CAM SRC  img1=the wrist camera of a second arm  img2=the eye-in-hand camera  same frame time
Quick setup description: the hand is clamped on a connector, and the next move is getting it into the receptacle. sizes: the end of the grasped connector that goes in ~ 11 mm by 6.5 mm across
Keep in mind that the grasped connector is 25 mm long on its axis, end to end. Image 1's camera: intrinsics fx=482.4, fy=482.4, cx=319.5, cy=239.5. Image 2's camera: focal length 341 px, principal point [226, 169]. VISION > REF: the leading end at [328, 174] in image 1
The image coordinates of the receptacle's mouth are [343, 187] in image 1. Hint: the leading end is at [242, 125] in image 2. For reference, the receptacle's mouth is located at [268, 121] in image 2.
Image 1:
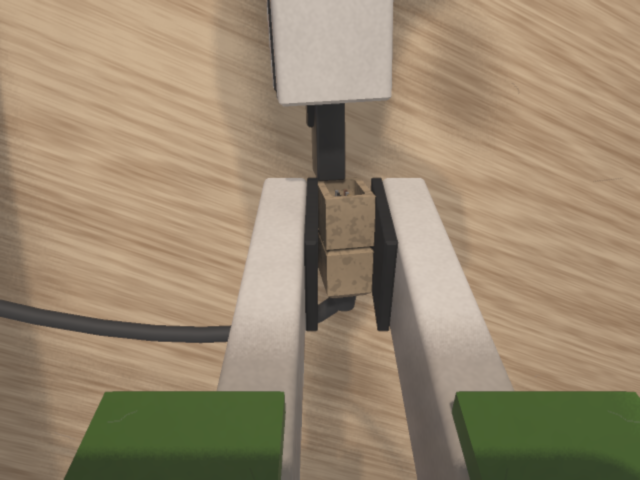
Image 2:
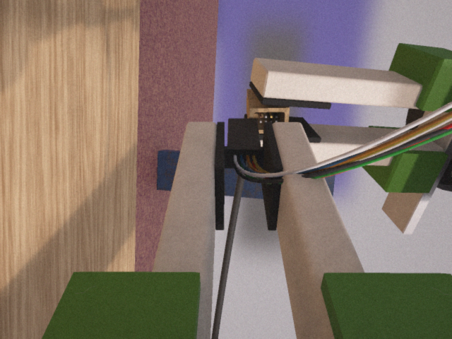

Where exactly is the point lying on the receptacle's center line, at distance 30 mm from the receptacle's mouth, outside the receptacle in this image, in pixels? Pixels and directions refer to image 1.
[343, 38]

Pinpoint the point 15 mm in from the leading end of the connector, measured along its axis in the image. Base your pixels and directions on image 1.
[327, 109]

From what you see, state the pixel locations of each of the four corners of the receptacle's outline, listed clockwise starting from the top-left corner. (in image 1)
[322, 181], [354, 179], [366, 194], [331, 196]

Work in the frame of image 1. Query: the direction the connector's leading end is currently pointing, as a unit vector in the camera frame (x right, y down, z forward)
[0.03, 0.92, 0.38]

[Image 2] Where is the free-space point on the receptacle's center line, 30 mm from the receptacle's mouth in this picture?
[279, 160]

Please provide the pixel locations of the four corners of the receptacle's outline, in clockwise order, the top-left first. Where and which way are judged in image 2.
[253, 112], [285, 111], [283, 129], [253, 130]

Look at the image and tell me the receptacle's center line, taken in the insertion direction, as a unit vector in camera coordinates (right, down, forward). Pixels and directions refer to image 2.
[0.00, -0.52, 0.85]

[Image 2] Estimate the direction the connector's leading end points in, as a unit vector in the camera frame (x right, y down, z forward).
[0.02, -0.53, 0.85]

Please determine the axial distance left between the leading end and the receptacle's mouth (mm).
0.2 mm

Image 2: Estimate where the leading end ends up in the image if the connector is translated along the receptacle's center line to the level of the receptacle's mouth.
[242, 125]

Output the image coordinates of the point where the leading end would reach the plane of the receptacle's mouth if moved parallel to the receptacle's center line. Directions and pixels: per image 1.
[328, 175]

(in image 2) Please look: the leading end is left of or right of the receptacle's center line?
left

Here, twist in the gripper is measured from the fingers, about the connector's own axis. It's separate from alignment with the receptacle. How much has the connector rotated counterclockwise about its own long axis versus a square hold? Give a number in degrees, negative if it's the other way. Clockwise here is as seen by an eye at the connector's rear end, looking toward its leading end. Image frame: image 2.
0

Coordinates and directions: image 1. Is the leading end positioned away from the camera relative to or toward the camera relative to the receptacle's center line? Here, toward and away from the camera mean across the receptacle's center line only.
away

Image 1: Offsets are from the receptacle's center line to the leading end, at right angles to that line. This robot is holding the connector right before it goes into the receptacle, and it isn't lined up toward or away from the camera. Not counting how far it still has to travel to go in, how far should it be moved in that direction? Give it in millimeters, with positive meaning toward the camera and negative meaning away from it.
+9.6 mm
